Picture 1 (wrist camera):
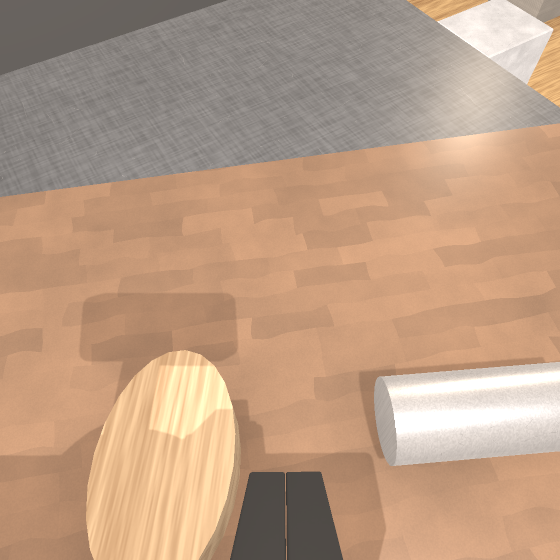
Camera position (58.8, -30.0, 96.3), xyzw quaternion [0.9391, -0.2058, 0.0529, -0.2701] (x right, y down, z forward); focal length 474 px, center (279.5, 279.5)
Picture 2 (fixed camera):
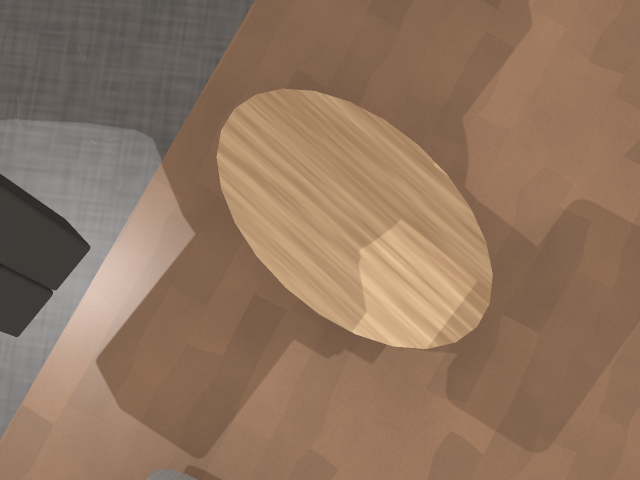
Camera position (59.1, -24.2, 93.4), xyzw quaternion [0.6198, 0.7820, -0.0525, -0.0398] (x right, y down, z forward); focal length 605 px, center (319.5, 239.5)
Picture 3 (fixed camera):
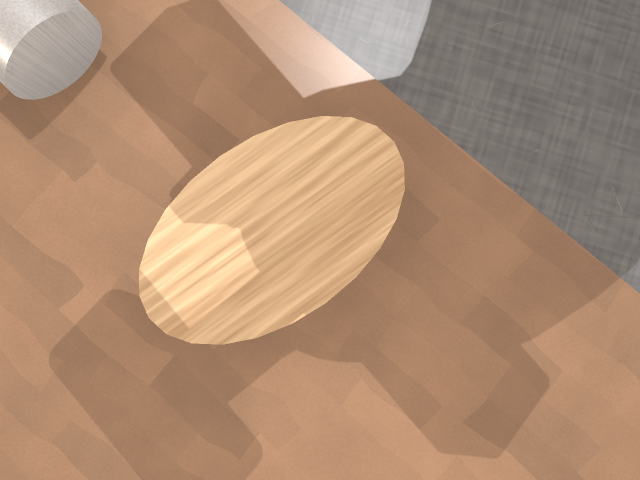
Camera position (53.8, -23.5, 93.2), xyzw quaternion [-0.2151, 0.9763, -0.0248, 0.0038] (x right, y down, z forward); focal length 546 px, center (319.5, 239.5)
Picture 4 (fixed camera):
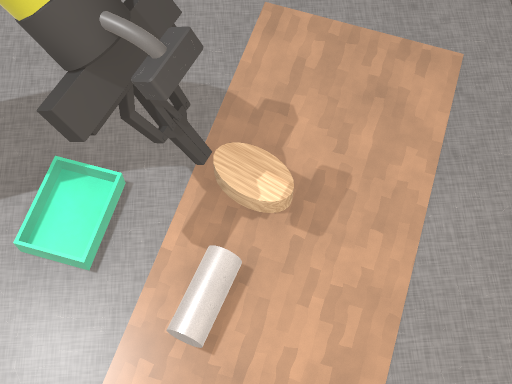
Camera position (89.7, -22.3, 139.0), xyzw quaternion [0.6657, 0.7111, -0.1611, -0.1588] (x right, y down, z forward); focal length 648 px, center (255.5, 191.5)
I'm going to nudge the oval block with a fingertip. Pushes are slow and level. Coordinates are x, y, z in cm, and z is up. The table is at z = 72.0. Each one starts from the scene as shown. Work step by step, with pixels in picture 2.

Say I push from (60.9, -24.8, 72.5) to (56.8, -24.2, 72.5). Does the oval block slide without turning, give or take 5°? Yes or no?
Center of mass: (350, 222)
Path: (293, 369) to (338, 256)
The line of the push goes through the center of mass.
That leaves almost no lever to turn it.
Answer: Yes

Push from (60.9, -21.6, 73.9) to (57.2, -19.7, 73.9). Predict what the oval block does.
Center of mass: (350, 222)
Path: (389, 394) to (473, 293)
Looking along the push, its line passes 4.5 cm right of the center of mass.
Pushing on the right turns it counterclockwise.
Answer: It slides, and turns counterclockwise by about 35° (seen from above).

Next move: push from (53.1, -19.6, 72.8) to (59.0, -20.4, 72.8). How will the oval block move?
Center of mass: (350, 222)
Path: (488, 181) to (431, 341)
Looking along the push, its line passes 4.0 cm left of the center of mass.
Pushing on the left turns it clockwise.
Answer: It slides, and turns clockwise by about 45° (seen from above).

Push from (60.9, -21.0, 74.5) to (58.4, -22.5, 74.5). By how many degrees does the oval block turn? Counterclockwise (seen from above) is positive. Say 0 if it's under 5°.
Center of mass: (350, 222)
Path: (410, 401) to (380, 310)
The line of the push goes through the center of mass.
That leaves almost no lever to turn it.
Answer: 0

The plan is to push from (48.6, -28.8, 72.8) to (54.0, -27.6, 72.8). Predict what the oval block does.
Center of mass: (350, 222)
Path: (264, 5) to (261, 153)
Looking along the push, its line passes 3.1 cm right of the center of mass.
Pushing on the right turns it counterclockwise.
Answer: It slides, and turns counterclockwise by about 15° (seen from above).

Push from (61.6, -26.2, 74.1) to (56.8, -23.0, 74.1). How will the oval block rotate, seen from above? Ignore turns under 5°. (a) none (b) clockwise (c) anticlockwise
Center of mass: (350, 222)
Path: (242, 383) to (375, 258)
Looking along the push, its line passes 1.5 cm right of the center of mass.
Pushing on the right turns it counterclockwise.
Answer: c
